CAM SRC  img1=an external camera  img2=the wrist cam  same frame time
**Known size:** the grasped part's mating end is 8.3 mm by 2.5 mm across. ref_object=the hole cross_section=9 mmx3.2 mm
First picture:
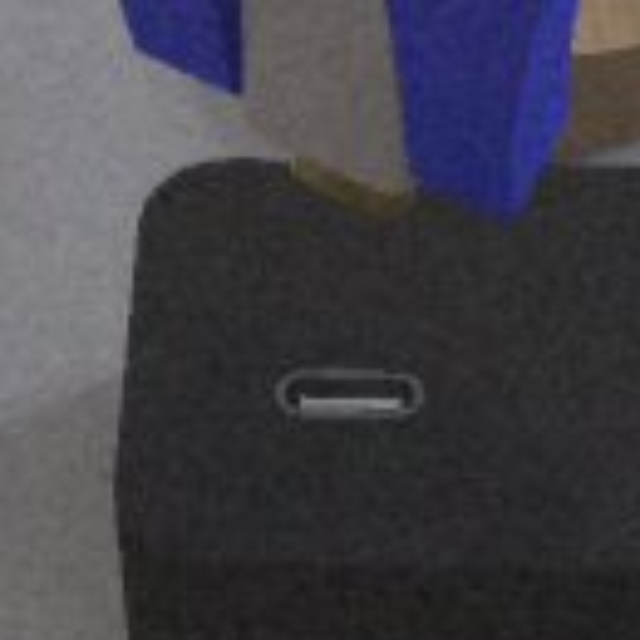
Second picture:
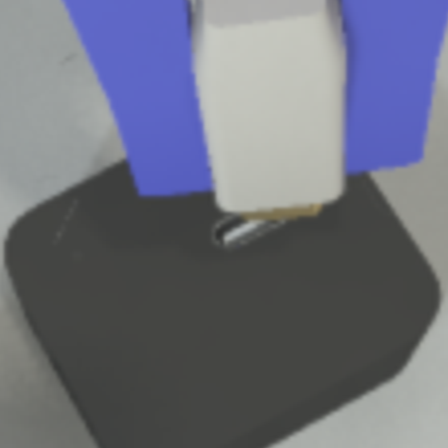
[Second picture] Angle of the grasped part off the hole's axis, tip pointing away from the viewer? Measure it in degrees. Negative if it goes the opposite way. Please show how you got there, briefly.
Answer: Tip at (280, 209)
30 mm back along its center line: (265, 21)
If it were straight, that would be at (308, 57)
The difference has a component of 33.0 px away from the viewer
At about 11.18 px/mm, that's 33.0 / 11.18 = 3.0 mm
Its top leans asin(3.0 / 30) = 6° that way, so its tip points toward the viewer
Answer: -6

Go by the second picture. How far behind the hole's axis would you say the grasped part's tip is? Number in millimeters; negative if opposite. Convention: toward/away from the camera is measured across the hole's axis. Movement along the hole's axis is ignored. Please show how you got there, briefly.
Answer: The second picture: tip at (280, 209), hole at (250, 222)
The first picture: tip at (350, 186), hole at (349, 394)
Let g be the gap along the axis, d the offset away from the second picture's camera, and s the offset to the right in the second picture
s ≈ 3.0 mm
In the second picture it looks 1.7 mm out along the axis: 0.39 g + 0.92 d - 0.02 s = 1.7
In the first picture it looks 13.1 mm out along the axis: 0.67 g - 0.55 d + 0.5 s = 13.1
Solving: g = 14.0 mm, d = -4.0 mm
Answer: -4.0

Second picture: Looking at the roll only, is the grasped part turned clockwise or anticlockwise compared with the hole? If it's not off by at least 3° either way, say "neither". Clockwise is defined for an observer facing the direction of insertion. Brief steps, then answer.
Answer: Across its tip, its midline runs from (241, 213) to (320, 204)
Matched to the hole, that would run from (246, 228) to (315, 190)
So it's rolled about 26° clockwise
Answer: clockwise

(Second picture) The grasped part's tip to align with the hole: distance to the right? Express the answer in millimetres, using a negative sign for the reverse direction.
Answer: -3.0

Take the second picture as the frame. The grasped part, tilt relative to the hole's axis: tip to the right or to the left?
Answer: right

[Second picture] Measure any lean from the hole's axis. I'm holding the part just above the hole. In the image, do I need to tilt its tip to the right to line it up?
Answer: No

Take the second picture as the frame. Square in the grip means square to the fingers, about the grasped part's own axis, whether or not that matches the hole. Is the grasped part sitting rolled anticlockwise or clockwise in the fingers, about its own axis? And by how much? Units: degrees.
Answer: 0°

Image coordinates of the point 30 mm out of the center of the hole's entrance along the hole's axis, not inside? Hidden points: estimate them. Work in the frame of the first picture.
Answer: (339, 58)

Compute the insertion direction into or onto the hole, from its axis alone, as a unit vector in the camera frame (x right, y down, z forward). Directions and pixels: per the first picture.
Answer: [0.02, 0.54, 0.84]

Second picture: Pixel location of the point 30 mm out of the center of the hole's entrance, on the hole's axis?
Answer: (266, 94)

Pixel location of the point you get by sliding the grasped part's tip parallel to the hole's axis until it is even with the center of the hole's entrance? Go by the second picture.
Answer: (271, 258)

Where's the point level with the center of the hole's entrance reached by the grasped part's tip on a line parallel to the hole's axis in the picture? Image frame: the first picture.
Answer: (354, 337)
